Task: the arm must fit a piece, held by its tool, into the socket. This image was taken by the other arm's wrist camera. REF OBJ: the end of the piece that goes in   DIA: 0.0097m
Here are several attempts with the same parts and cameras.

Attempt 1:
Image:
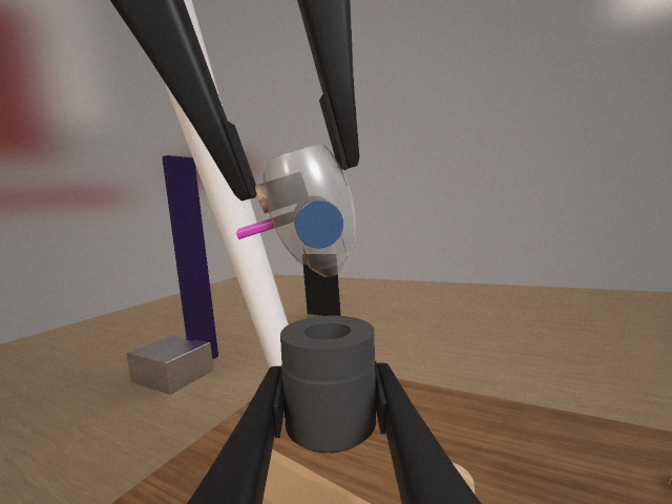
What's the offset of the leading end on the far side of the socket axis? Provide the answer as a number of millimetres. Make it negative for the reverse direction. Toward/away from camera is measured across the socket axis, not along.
4

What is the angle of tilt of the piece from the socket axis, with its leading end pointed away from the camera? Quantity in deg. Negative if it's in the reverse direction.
9.9

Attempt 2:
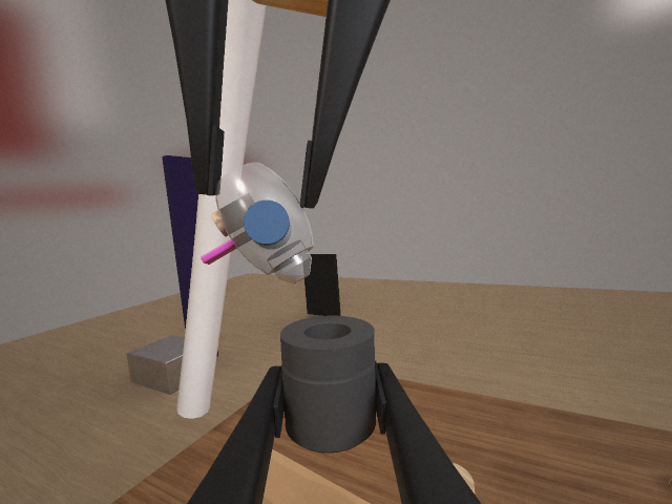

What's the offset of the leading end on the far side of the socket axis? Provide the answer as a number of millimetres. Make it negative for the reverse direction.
5

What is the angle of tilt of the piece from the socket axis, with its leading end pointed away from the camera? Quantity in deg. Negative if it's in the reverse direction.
-13.4

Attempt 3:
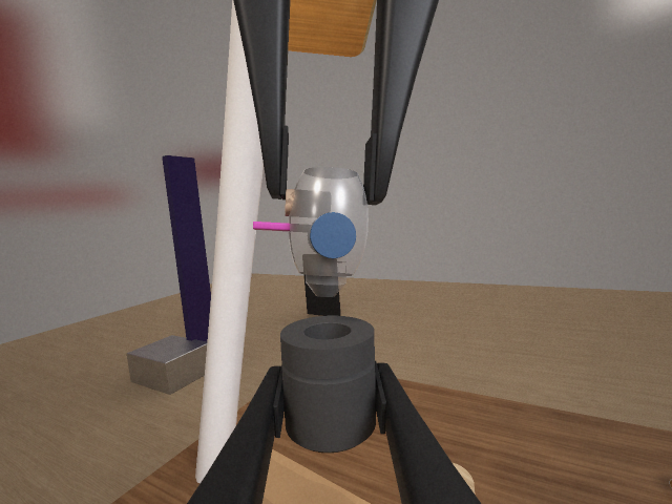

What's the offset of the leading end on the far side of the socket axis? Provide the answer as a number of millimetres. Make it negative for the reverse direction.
3

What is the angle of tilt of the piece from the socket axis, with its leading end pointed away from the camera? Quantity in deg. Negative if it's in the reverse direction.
-6.5

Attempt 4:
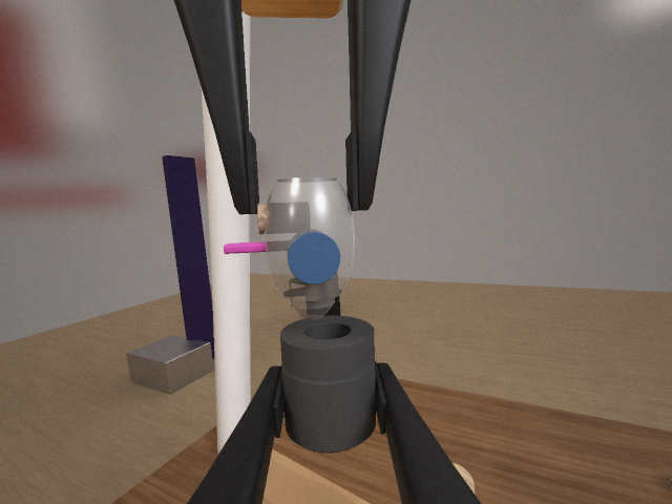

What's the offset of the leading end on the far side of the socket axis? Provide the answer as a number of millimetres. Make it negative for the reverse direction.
-4

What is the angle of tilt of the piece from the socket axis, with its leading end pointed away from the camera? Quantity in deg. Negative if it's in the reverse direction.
0.0

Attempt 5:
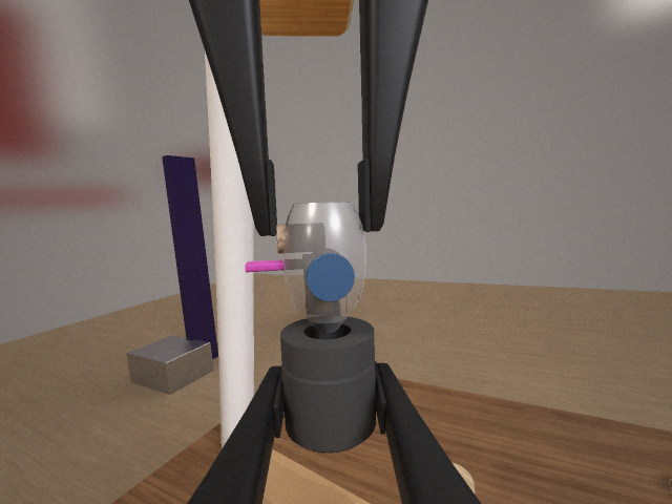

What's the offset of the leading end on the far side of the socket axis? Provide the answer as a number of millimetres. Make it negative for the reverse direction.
0

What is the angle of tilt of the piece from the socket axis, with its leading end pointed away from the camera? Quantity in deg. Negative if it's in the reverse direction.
0.0

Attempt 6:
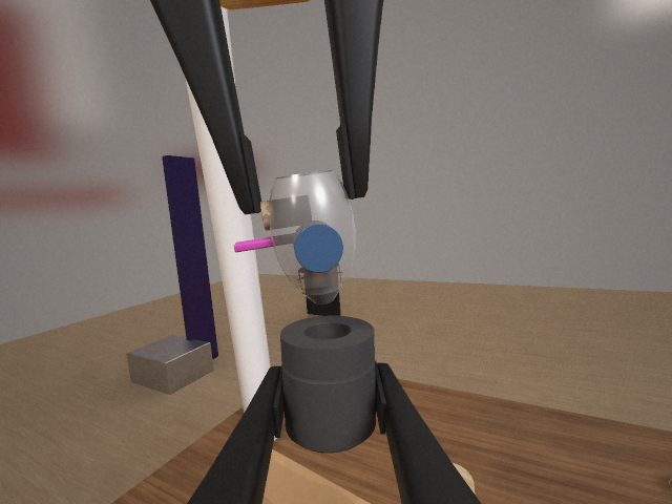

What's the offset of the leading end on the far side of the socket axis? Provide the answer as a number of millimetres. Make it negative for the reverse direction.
1

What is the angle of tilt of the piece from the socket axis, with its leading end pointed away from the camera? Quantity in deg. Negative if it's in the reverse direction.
3.3

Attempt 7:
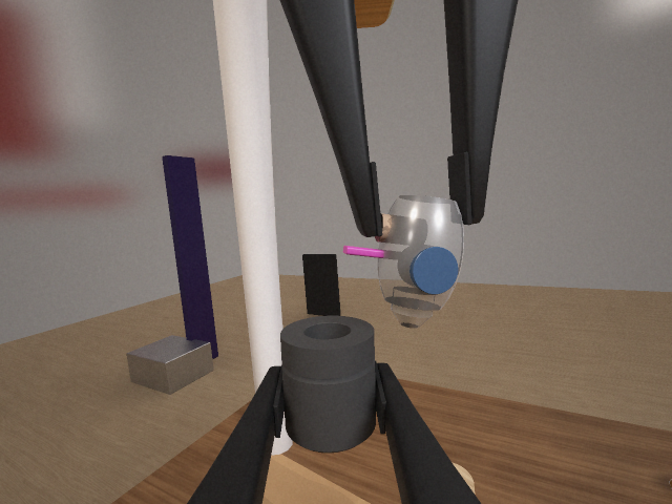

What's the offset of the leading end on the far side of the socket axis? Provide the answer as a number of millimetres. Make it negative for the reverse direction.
2

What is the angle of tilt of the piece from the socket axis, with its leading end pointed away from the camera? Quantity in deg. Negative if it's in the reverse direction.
-4.4

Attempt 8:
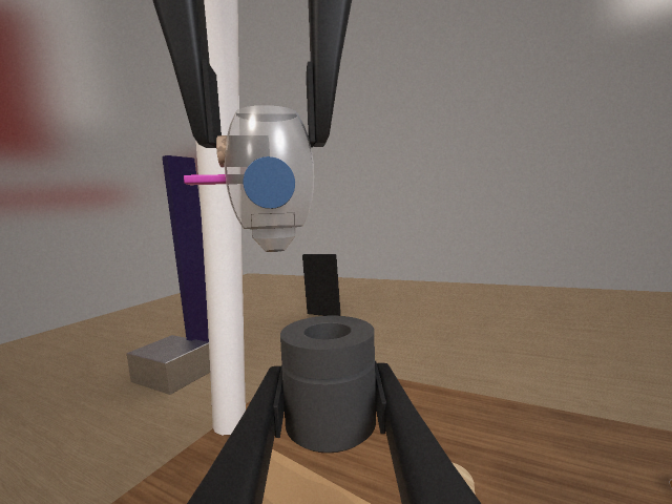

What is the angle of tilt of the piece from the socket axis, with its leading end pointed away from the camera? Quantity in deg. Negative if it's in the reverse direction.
0.0
